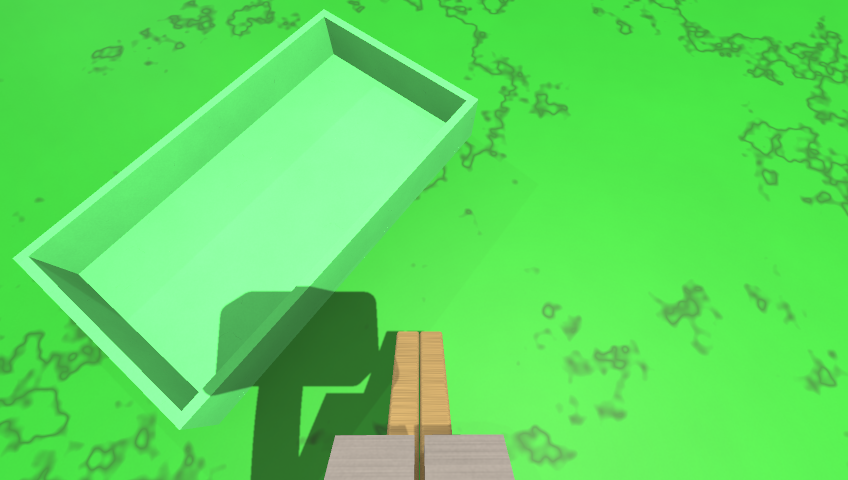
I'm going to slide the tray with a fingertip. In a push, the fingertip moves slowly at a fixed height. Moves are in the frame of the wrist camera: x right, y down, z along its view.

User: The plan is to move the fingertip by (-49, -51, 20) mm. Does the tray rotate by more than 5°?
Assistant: No

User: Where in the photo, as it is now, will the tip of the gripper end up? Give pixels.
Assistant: (305, 212)

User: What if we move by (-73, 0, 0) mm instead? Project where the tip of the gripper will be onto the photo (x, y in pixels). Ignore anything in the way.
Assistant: (223, 345)

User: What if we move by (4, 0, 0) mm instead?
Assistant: (431, 345)

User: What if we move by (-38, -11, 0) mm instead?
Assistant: (316, 315)

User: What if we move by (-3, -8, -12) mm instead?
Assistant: (409, 332)

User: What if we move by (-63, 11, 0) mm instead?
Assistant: (250, 376)
